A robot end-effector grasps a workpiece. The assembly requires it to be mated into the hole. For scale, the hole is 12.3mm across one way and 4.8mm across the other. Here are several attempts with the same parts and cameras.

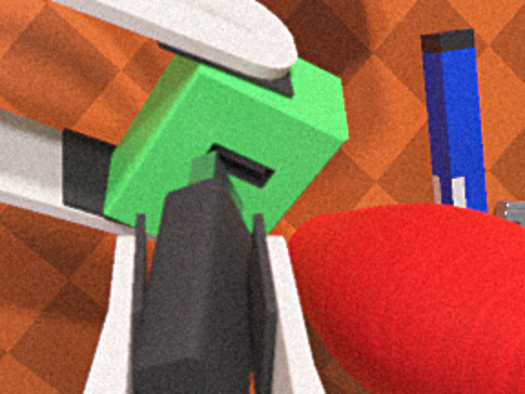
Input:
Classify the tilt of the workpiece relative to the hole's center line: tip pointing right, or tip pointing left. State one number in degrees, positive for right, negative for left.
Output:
3.6
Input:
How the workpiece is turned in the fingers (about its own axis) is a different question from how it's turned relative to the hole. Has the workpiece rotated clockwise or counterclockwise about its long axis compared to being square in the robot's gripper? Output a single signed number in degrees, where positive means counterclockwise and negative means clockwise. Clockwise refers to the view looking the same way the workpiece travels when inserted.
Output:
26.4
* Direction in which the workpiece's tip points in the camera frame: [0.13, -0.62, 0.77]
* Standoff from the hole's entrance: 1.9 mm

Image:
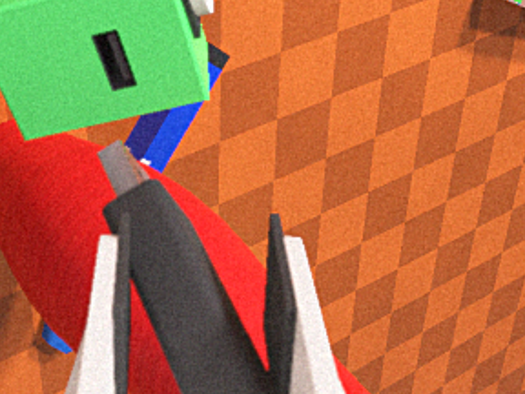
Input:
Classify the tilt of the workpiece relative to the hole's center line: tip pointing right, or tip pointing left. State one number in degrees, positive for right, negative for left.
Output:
-21.3
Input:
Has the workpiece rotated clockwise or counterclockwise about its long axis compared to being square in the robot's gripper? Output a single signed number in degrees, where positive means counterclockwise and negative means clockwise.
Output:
24.5
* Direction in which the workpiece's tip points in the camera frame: [-0.34, -0.74, 0.58]
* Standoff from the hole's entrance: 18.9 mm

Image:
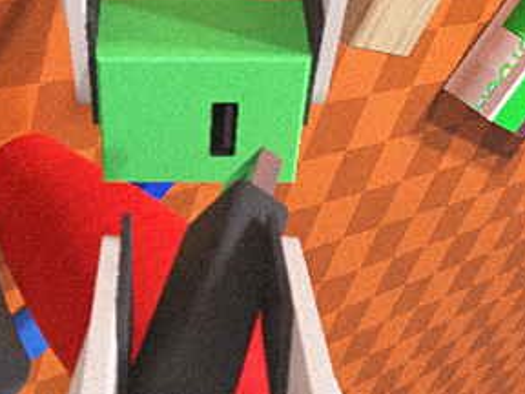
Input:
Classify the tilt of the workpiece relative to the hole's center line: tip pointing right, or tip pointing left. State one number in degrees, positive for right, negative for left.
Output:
15.6
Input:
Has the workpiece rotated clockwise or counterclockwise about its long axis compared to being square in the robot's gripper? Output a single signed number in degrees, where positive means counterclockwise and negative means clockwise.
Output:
-32.0
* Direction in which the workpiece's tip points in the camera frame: [0.29, -0.69, 0.67]
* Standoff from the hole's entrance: 11.9 mm

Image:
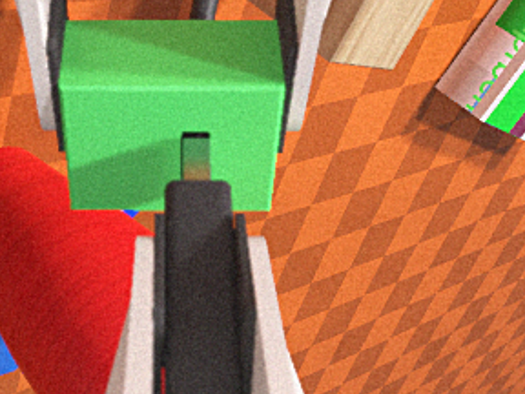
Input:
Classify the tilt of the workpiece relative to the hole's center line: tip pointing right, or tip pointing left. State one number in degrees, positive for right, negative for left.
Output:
-0.1
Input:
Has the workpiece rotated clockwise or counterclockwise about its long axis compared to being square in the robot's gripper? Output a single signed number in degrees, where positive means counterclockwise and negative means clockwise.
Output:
0.0
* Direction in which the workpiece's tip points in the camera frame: [0.01, -0.74, 0.67]
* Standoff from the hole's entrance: 1.2 mm

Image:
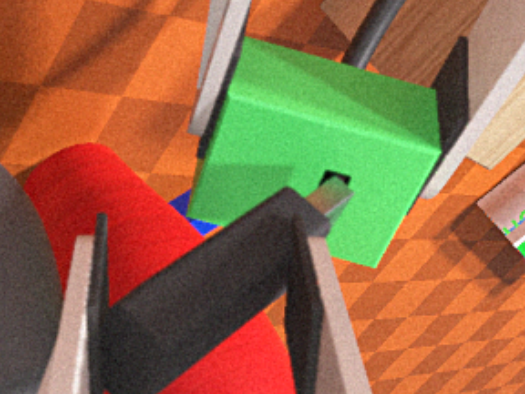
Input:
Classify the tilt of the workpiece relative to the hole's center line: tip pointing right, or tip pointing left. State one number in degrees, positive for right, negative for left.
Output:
30.9
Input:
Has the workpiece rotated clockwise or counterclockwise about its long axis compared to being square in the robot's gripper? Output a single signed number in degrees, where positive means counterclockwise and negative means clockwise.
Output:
-23.4
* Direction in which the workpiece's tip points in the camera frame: [0.65, -0.42, 0.63]
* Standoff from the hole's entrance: 3.9 mm

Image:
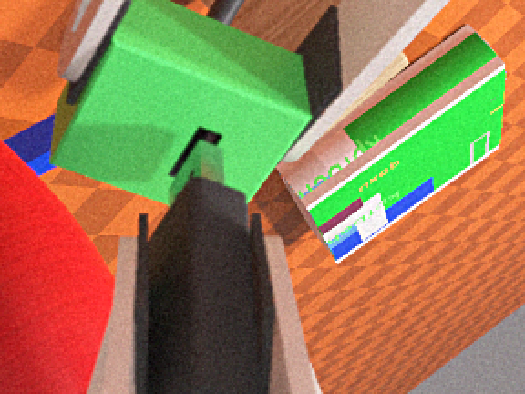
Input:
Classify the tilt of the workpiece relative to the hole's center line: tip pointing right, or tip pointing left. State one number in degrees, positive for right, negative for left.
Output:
0.0
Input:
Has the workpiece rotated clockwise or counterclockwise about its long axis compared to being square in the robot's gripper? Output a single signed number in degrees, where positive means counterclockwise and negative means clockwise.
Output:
-25.3
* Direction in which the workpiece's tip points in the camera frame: [0.02, -0.72, 0.70]
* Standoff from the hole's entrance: 3.3 mm

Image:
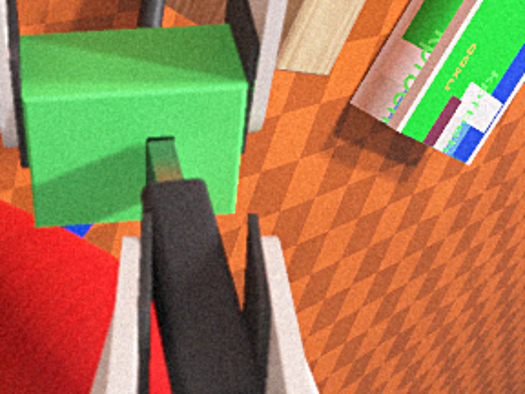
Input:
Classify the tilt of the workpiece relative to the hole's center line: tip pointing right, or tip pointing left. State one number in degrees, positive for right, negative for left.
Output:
-2.0
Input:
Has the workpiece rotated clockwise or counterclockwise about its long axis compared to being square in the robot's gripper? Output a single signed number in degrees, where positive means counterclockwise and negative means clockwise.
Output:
-0.3
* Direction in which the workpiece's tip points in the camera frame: [-0.15, -0.73, 0.67]
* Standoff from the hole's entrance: 0.5 mm

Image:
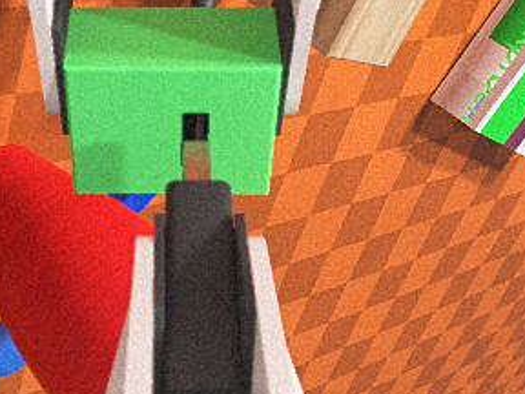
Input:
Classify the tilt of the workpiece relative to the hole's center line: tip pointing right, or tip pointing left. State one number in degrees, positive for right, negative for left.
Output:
0.0
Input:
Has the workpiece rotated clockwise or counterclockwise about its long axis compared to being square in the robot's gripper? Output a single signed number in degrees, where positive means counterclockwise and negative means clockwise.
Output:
0.0
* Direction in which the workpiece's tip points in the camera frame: [0.02, -0.72, 0.70]
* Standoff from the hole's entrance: 7.3 mm
